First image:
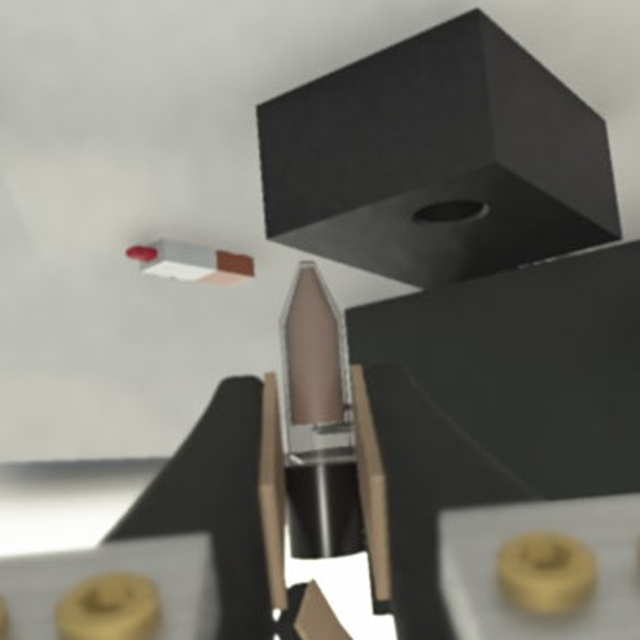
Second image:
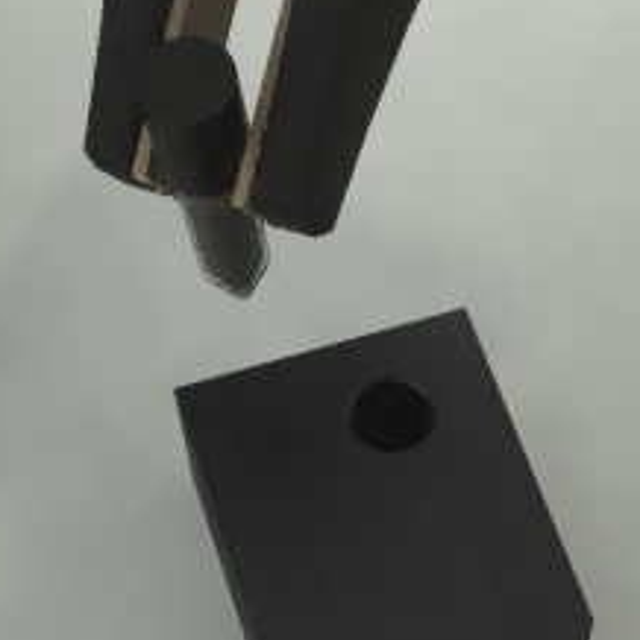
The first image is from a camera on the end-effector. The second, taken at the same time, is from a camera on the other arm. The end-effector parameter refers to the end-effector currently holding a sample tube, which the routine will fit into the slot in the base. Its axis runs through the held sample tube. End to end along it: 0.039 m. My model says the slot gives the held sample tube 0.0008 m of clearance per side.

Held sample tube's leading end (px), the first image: (306, 262)
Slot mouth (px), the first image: (449, 214)
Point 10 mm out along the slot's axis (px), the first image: (457, 280)
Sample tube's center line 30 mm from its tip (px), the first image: (322, 484)
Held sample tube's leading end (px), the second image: (243, 292)
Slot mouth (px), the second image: (391, 414)
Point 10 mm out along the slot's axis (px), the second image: (391, 366)
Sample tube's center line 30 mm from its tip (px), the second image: (202, 138)
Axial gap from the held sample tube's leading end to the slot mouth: 7 mm
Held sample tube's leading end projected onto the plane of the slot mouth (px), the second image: (248, 329)
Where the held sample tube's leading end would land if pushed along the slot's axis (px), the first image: (302, 210)
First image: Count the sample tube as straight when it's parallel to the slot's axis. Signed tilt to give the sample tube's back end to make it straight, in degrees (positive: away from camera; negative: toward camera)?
-7°
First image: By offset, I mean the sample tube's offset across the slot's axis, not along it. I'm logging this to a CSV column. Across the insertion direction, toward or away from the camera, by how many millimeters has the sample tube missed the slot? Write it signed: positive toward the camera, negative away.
8
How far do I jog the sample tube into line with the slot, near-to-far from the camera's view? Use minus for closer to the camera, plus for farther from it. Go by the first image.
+8 mm
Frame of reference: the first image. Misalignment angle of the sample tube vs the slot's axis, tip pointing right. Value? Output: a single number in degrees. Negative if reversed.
1
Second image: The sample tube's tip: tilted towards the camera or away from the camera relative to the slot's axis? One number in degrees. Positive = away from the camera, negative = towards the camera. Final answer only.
6
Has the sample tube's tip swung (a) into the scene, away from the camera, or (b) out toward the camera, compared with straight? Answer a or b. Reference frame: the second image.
a
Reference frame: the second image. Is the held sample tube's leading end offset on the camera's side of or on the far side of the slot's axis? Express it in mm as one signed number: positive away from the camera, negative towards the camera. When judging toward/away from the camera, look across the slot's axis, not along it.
14
